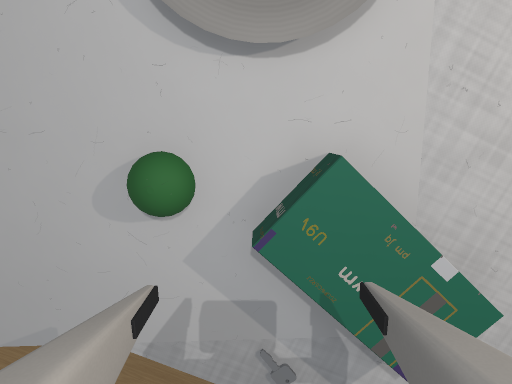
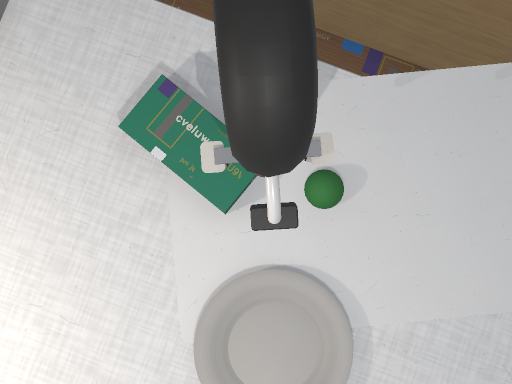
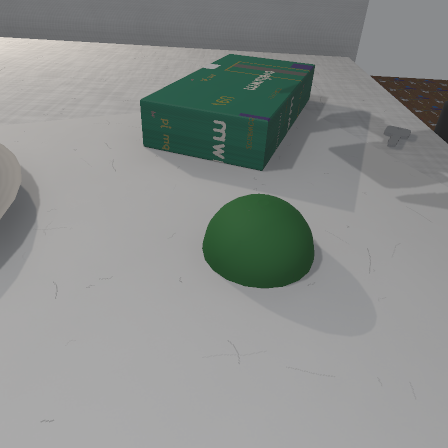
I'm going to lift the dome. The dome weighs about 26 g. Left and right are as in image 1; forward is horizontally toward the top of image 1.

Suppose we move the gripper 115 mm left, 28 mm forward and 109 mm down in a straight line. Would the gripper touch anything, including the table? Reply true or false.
true
